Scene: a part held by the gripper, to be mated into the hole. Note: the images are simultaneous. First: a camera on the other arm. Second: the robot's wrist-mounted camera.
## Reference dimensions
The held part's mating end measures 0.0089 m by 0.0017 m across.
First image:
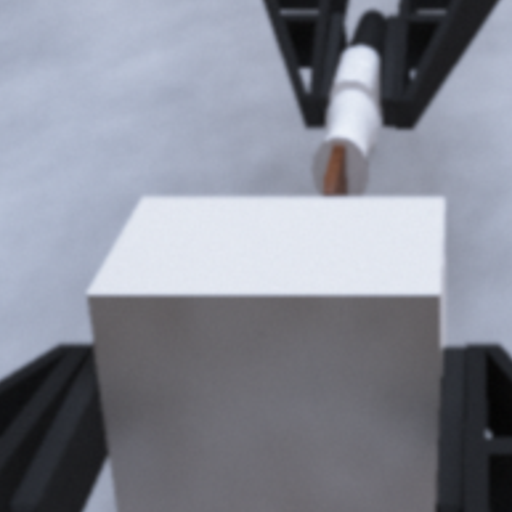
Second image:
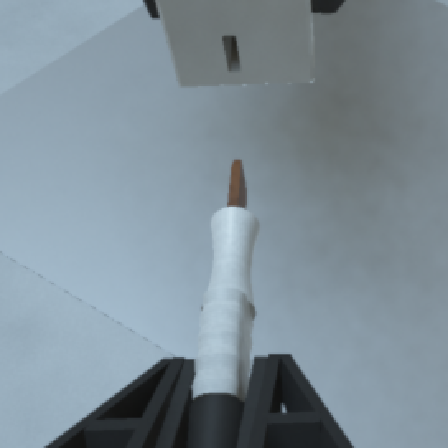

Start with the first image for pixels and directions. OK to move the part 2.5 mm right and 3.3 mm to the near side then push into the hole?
Yes. It's already straight, so go ahead.
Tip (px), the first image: (329, 216)
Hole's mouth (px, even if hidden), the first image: (322, 344)
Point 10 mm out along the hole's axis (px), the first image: (334, 286)
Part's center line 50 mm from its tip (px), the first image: (366, 65)
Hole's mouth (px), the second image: (232, 54)
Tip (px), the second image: (240, 171)
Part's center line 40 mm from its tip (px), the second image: (221, 397)
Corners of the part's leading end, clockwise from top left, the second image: (234, 159), (241, 159), (246, 182), (239, 183)
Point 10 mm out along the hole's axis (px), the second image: (228, 88)
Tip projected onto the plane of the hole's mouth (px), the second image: (248, 63)
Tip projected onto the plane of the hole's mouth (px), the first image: (293, 364)
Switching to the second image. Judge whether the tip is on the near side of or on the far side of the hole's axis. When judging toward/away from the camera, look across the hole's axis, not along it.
Far side
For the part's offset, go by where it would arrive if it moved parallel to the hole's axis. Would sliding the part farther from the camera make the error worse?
Yes
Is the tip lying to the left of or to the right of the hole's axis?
Right
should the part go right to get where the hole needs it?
no
